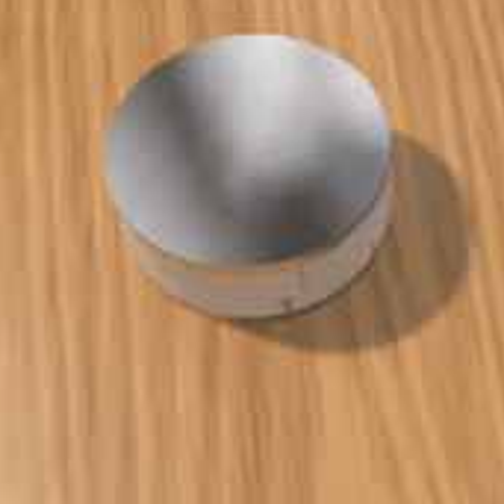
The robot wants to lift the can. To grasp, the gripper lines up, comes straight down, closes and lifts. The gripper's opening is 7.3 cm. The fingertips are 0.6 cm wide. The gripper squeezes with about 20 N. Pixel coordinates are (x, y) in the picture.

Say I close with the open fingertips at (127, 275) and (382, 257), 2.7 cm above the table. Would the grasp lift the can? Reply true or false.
false
